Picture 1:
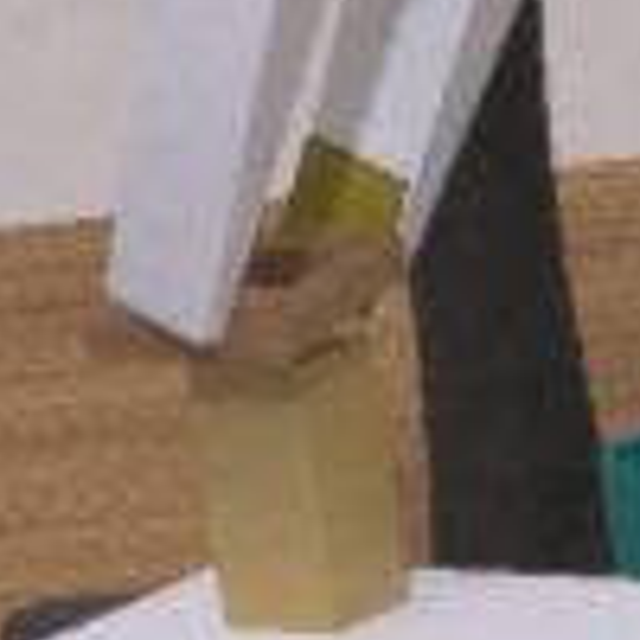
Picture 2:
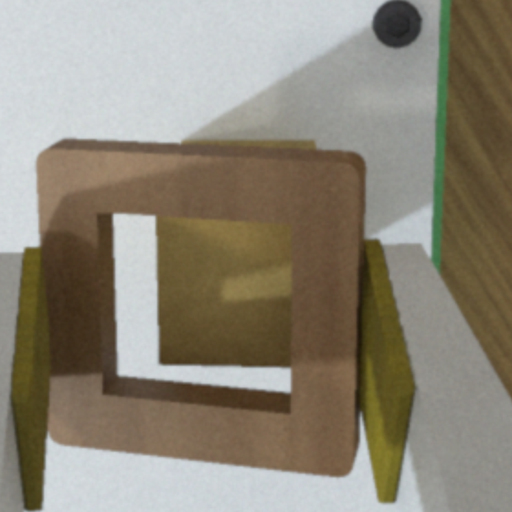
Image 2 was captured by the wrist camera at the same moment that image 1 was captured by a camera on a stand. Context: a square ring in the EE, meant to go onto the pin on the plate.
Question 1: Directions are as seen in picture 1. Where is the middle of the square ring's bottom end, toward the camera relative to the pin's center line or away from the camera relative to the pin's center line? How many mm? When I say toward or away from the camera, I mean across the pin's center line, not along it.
1.9 mm toward
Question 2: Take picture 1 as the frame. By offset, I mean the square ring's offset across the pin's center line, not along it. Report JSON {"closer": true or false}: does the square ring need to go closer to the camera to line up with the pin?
{"closer": false}
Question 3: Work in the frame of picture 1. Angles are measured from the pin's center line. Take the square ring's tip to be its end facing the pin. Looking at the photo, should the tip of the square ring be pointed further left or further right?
It should be pointed further left.
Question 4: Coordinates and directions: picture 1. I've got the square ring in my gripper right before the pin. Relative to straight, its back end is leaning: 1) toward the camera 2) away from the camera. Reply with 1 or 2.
1
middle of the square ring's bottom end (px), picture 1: (250, 315)
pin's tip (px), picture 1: (277, 350)
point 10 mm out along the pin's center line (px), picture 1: (266, 276)
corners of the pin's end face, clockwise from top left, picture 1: (184, 363), (258, 335), (370, 337), (297, 366)
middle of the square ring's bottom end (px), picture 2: (206, 295)
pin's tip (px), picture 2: (238, 290)
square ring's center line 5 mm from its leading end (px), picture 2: (194, 312)
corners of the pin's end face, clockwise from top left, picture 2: (155, 211), (322, 213), (319, 368), (158, 365)
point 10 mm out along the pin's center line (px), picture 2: (234, 323)
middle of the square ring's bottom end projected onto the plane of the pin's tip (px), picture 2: (209, 279)
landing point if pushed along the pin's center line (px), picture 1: (256, 355)
